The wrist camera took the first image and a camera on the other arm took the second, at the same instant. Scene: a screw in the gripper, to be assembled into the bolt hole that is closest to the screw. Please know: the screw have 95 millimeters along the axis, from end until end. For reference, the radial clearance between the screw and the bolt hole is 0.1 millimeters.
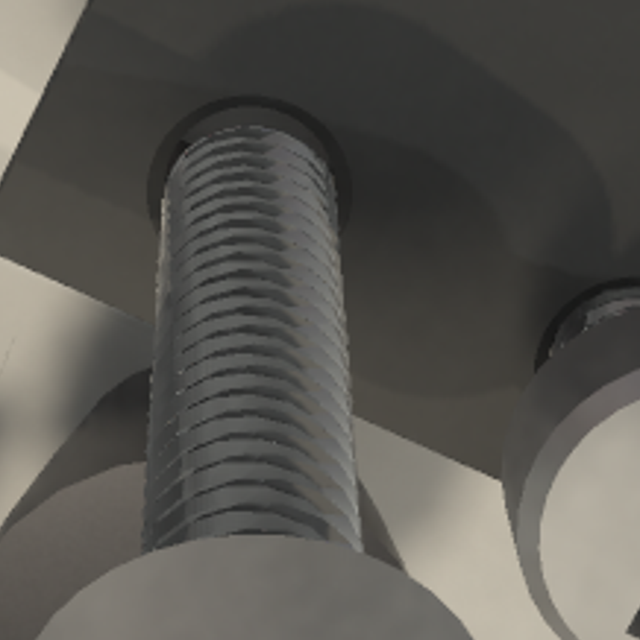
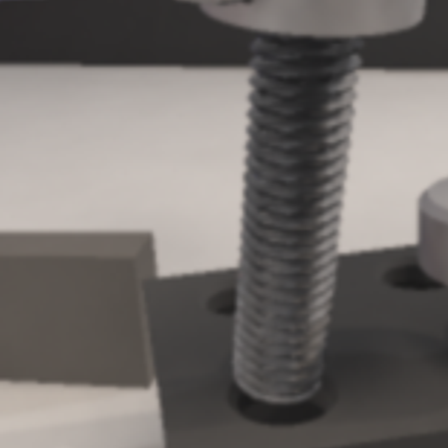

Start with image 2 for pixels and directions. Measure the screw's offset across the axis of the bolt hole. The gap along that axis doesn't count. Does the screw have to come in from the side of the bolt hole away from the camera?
Yes

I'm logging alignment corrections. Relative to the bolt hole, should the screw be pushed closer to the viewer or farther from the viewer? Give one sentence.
It should be pushed closer to the viewer.

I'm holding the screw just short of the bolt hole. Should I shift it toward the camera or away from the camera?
I should shift it toward the camera.

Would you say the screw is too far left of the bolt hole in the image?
Yes

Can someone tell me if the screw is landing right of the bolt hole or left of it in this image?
It's landing left of it.

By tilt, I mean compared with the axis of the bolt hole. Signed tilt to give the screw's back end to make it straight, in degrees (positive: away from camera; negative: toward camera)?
+9°

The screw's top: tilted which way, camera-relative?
Toward the camera.

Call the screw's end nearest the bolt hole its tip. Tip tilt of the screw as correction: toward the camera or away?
As correction, the tip should be tilted 9° toward the camera.

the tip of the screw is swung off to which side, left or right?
left
